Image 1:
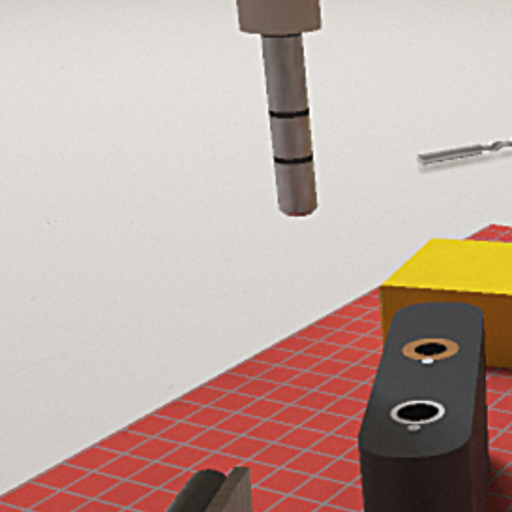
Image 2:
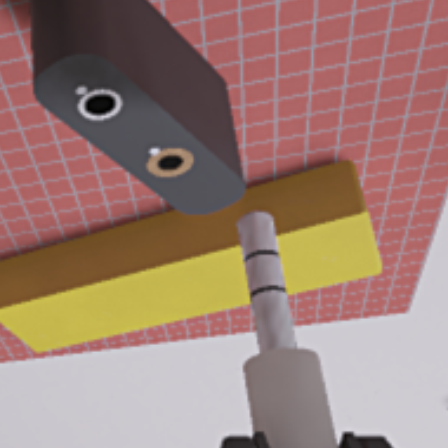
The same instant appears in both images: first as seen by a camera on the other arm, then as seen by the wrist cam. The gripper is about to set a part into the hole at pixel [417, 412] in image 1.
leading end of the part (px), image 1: (298, 213)
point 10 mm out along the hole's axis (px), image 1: (414, 355)
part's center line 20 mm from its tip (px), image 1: (287, 92)
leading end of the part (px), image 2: (253, 217)
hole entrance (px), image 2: (100, 104)
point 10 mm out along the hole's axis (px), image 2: (103, 143)
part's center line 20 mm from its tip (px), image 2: (271, 311)
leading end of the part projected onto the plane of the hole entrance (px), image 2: (233, 103)
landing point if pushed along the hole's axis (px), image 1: (313, 368)

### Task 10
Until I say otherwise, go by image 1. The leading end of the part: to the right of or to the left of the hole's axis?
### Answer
left

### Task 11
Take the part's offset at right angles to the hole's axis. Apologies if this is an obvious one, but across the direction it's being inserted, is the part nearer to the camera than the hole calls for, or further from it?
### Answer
further
